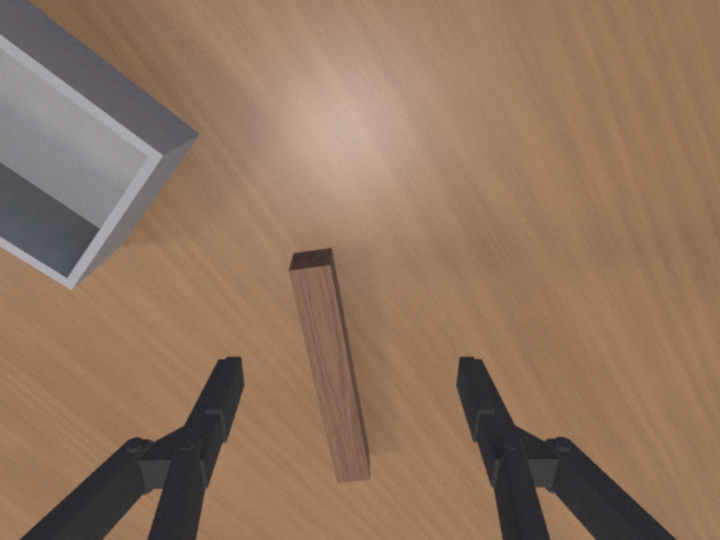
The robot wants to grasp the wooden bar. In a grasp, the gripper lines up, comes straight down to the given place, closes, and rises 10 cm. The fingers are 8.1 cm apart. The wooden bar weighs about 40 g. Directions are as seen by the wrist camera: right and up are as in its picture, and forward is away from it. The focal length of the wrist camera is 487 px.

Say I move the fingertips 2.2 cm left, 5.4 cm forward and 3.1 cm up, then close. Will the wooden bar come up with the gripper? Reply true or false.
false
